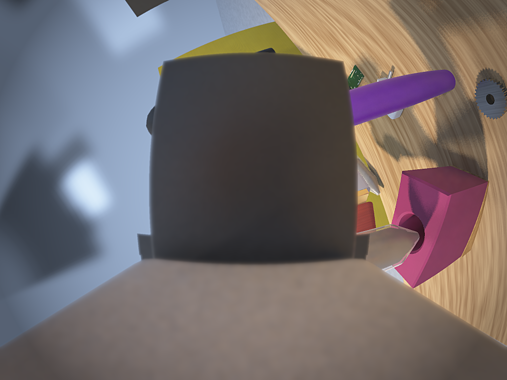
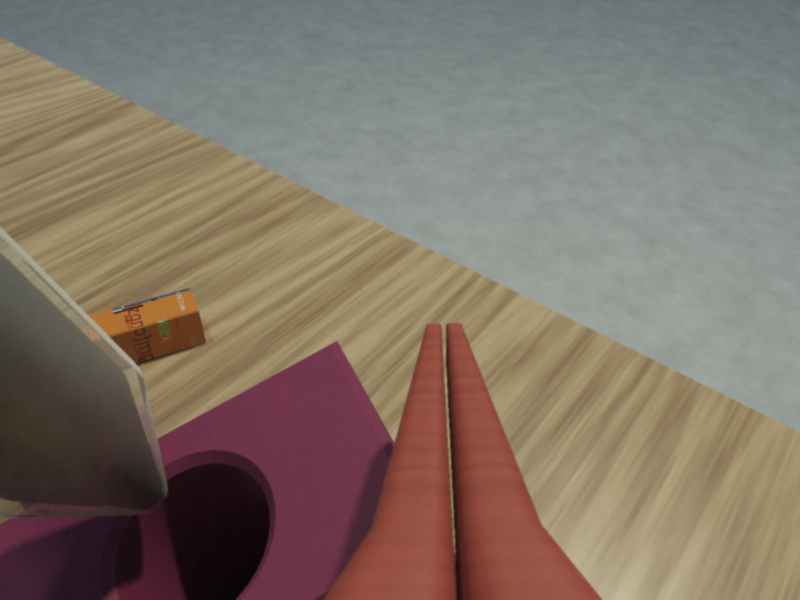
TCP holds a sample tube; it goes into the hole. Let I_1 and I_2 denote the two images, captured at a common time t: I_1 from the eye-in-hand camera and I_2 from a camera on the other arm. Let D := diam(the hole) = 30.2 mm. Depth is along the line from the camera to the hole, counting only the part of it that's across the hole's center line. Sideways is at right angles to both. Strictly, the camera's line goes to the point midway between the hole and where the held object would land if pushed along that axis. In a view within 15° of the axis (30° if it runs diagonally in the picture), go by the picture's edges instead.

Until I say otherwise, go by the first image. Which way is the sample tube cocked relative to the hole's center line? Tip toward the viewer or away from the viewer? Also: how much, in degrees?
0.0 degrees
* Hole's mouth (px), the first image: (409, 233)
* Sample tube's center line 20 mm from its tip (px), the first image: (398, 243)
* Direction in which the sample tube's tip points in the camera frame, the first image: [0.99, -0.11, 0.08]
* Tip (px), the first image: (416, 236)
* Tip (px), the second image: (149, 495)
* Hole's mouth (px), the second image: (186, 537)
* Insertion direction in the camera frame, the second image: [0.26, 0.63, 0.73]
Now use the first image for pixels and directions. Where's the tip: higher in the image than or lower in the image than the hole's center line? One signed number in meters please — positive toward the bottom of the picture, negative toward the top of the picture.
0.004
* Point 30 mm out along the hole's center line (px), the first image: (382, 242)
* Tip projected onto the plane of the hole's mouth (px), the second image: (159, 503)
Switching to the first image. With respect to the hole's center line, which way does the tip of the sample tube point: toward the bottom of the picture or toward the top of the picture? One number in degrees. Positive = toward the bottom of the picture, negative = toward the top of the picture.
0.0
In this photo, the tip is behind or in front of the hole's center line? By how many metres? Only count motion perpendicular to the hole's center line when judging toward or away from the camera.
0.009 m in front
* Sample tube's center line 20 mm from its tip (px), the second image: (83, 445)
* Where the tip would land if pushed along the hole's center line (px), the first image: (418, 235)
